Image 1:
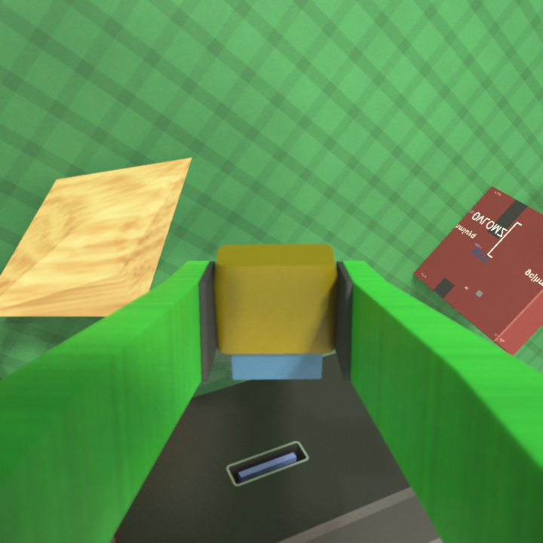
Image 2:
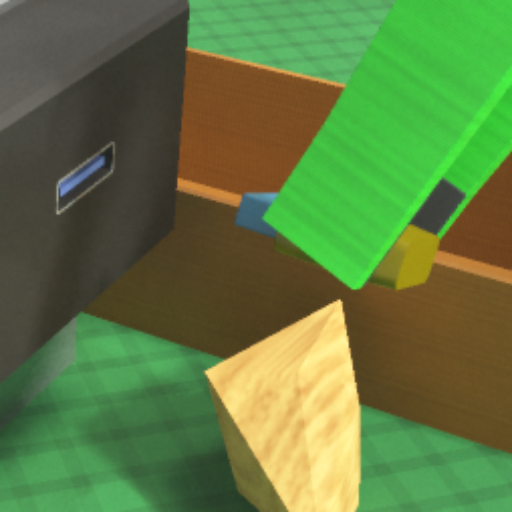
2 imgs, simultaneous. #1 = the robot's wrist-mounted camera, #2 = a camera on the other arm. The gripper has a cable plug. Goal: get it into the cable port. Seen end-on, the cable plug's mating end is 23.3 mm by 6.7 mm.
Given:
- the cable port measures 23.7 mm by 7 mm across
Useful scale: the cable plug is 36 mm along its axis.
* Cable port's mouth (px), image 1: [267, 462]
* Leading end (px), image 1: [276, 371]
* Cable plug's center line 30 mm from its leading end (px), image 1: [275, 275]
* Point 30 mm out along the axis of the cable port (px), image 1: [267, 391]
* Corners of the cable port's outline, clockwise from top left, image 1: [227, 467], [297, 442], [307, 458], [236, 484]
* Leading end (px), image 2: [257, 208]
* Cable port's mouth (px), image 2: [85, 177]
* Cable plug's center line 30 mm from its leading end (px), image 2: [392, 253]
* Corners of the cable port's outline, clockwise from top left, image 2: [58, 184], [113, 143], [111, 170], [57, 212]
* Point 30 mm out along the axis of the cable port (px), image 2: [203, 214]
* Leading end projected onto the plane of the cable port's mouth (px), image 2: [86, 154]
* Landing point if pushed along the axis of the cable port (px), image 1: [276, 476]
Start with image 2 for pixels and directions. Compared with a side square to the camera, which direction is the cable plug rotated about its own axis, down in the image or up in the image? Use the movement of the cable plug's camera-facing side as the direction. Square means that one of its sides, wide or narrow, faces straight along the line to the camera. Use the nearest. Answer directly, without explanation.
Down
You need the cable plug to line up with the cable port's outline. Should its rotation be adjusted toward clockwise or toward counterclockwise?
It should be adjusted toward counterclockwise.
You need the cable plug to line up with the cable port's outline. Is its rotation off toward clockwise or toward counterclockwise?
It's off toward clockwise.
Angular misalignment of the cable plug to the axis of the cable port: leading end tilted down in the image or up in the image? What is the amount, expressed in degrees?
Up, 1 deg
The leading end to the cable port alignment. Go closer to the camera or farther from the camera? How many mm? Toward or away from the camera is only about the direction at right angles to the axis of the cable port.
Farther, 3.3 mm
